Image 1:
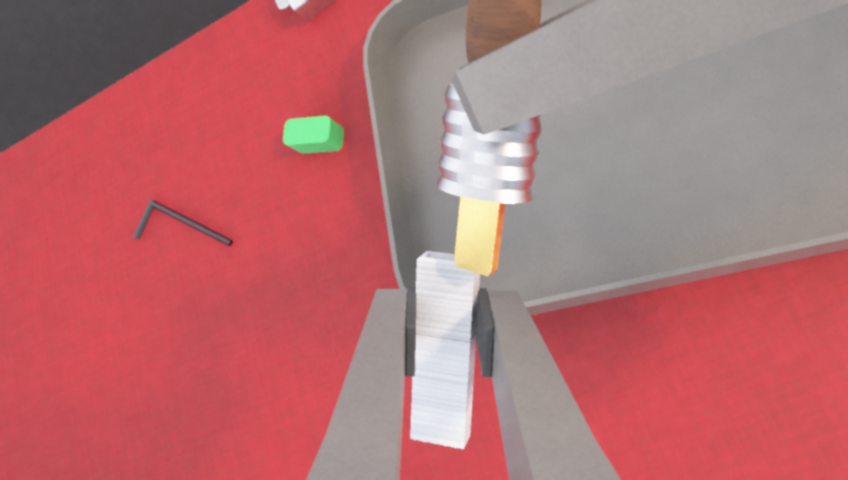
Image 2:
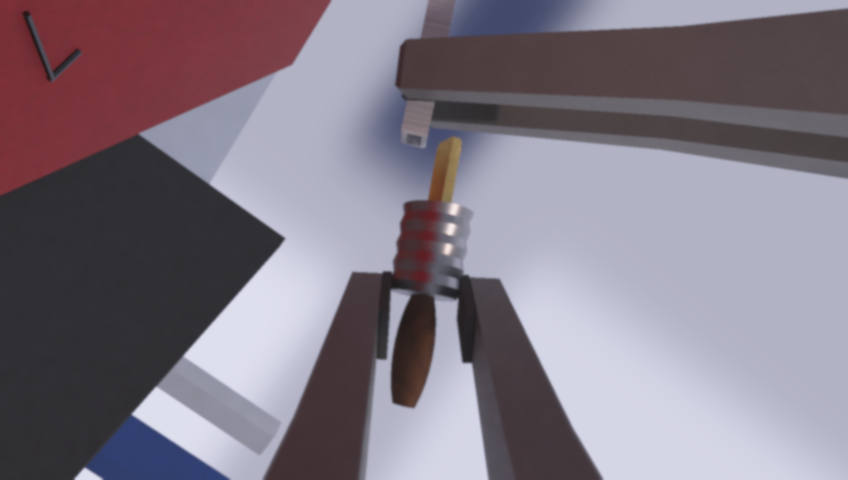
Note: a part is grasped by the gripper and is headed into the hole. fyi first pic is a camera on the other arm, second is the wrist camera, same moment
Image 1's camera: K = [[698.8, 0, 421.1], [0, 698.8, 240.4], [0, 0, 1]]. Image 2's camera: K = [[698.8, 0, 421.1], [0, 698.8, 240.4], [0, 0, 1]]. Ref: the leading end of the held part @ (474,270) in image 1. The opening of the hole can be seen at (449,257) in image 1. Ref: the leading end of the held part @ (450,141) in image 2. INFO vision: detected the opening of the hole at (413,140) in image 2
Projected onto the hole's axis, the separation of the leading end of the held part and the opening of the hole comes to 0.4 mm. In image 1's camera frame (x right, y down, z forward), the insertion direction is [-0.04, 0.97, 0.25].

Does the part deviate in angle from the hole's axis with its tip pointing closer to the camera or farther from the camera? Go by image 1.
farther
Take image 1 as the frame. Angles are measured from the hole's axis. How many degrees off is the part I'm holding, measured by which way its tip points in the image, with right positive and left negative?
-3°
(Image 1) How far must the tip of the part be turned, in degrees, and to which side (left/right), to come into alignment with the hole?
3 degrees, right
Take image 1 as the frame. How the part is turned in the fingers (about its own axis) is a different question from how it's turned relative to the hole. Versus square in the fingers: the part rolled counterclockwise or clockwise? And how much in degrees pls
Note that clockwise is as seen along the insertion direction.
clockwise, 20 deg
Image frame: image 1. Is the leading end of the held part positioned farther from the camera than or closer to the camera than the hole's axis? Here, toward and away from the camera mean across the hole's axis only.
closer
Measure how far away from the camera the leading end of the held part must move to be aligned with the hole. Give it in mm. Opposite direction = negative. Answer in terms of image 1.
9.8
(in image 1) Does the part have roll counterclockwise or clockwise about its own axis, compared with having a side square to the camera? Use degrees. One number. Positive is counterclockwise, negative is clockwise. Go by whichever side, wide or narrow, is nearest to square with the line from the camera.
-30
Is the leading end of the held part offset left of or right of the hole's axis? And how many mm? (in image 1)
right, 5.4 mm
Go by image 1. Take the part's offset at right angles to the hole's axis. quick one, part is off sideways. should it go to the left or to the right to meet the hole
to the left
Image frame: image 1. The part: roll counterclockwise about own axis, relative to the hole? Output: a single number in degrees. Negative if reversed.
-19
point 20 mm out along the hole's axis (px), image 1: (453,163)
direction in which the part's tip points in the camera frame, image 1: [-0.08, 0.95, 0.29]
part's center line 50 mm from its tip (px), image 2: (410,361)
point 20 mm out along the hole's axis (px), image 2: (396,222)
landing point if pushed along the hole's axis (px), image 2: (450,139)
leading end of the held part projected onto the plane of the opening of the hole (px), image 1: (474,272)
